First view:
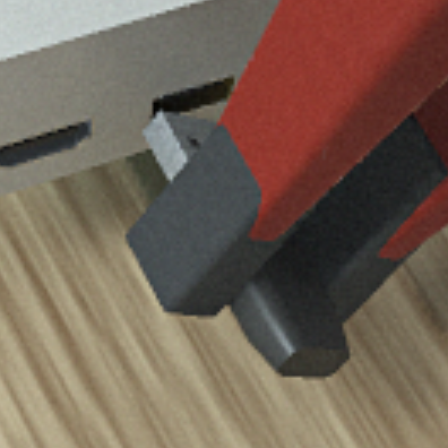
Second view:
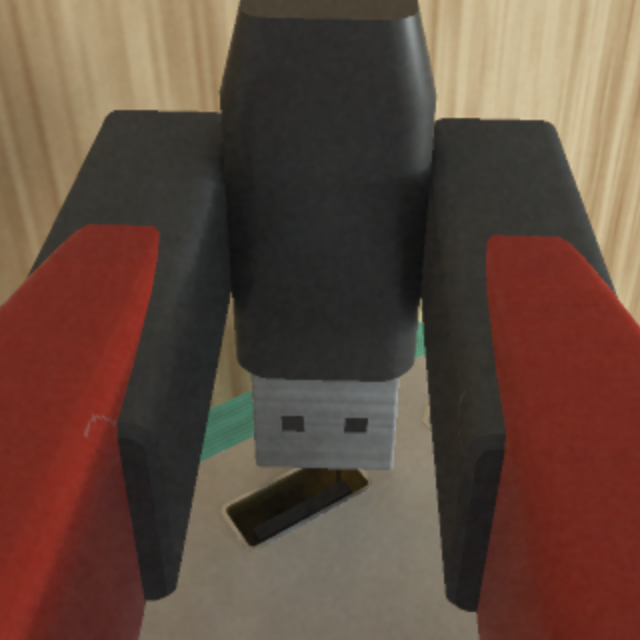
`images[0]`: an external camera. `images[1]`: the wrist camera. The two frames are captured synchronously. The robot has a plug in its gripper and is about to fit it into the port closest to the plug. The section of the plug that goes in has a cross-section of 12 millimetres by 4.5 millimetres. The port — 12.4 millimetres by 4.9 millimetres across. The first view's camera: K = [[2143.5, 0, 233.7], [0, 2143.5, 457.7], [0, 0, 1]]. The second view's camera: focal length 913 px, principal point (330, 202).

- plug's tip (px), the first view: (181, 126)
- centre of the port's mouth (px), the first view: (192, 99)
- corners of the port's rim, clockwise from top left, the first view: (152, 100), (234, 75), (231, 98), (151, 123)
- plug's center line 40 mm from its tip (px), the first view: (307, 351)
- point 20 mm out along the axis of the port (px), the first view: (253, 206)
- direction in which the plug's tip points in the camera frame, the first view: [-0.42, -0.80, 0.43]
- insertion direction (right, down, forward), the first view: [-0.42, -0.80, 0.43]
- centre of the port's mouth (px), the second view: (298, 496)
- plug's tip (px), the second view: (324, 450)
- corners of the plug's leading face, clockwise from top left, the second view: (260, 429), (391, 432), (392, 472), (255, 468)
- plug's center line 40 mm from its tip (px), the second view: (328, 30)
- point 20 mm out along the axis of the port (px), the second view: (295, 326)
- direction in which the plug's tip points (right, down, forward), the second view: [-0.01, 0.83, 0.55]
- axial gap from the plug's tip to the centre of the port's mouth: 3.5 mm
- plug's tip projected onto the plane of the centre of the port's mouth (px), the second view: (324, 476)
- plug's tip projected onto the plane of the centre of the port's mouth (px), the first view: (171, 108)

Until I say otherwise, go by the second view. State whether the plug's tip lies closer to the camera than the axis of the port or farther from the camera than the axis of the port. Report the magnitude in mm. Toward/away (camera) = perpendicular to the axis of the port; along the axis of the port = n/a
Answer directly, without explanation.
farther, 2.2 mm

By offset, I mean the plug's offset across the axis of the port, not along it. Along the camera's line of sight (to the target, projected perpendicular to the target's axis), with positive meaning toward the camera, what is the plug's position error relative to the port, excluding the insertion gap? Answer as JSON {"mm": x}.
{"mm": -2.2}

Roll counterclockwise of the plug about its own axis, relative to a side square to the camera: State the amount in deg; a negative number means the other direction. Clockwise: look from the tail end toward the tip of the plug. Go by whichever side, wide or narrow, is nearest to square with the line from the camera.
-1

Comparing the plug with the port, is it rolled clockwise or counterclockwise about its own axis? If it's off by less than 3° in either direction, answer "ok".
clockwise

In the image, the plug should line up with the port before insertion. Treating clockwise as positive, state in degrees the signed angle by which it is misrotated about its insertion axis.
+35°

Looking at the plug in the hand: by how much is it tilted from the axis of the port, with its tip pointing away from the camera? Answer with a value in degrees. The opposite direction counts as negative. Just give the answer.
0

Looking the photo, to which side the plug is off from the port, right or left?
Right

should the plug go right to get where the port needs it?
no

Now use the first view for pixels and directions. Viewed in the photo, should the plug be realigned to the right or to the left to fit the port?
Right

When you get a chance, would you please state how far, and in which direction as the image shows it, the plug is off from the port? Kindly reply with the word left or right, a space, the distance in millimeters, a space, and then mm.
left 3.2 mm
